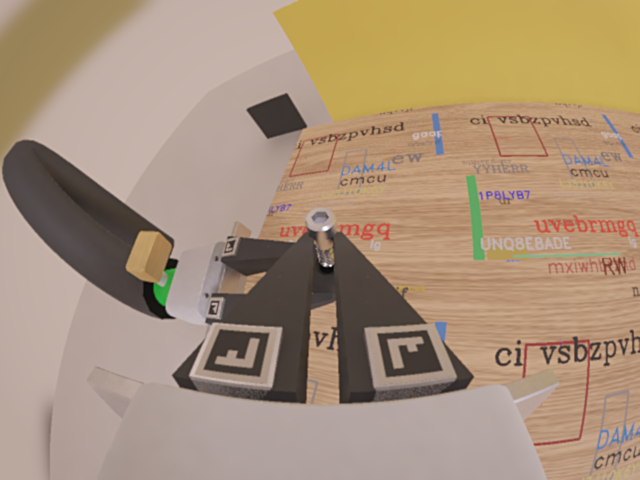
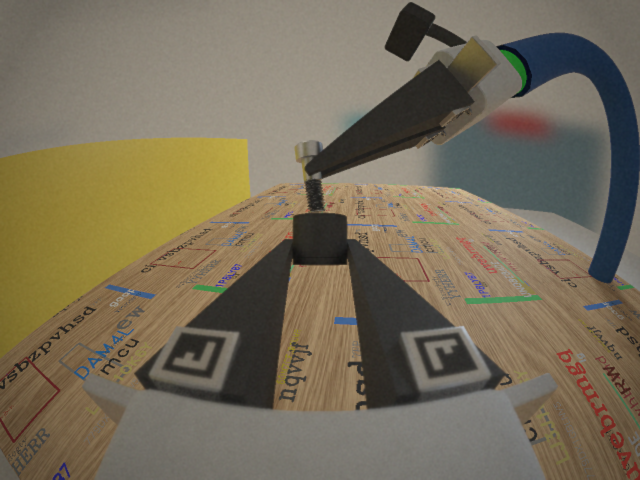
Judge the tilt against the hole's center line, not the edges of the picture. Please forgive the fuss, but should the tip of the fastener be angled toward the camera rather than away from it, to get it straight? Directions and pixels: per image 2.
Yes
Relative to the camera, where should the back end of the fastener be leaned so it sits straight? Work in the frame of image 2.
Away from the camera
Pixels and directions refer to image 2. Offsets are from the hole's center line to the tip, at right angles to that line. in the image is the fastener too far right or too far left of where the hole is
too far left
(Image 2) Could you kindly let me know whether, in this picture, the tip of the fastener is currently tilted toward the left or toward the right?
The tip is tilted toward the right.
